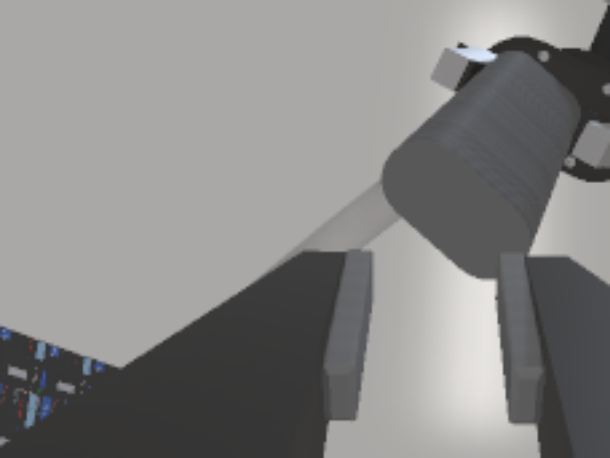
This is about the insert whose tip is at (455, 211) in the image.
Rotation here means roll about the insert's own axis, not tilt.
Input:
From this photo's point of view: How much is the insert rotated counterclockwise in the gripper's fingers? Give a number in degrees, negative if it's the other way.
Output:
-16
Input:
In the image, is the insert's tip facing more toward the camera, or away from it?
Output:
toward
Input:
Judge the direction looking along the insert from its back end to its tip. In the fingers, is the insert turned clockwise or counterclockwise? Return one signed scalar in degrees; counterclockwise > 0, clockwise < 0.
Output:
16
